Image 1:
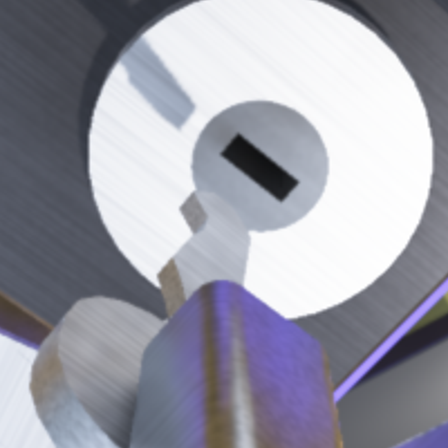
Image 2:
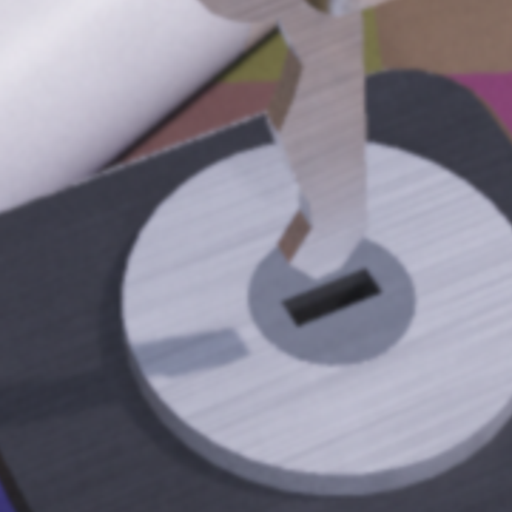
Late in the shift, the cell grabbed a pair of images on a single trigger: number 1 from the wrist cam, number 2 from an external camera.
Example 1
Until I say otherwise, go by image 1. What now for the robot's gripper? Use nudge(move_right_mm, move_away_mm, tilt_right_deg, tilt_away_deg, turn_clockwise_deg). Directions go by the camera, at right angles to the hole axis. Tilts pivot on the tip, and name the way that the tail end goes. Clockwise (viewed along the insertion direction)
nudge(3.6, -0.6, 3, 3, 0)
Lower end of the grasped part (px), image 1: (216,209)
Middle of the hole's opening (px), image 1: (260,168)
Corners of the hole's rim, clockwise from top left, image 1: (238,132), (300,181), (281,203), (219,154)
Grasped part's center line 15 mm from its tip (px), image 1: (200,278)
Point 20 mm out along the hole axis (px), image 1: (255,266)
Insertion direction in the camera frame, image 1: [0.01, -0.61, 0.80]
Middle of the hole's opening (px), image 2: (331,297)
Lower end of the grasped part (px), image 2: (321,263)
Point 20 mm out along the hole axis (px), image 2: (343,120)
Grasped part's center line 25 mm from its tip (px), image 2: (310,29)
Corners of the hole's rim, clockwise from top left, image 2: (280,301), (365,267), (383,293), (297,328)
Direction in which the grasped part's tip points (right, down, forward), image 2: [0.04, 0.73, 0.69]
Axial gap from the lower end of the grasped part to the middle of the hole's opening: 8.4 mm
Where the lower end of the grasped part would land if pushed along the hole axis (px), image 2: (316,334)
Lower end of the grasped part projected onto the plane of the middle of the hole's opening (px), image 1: (220,170)
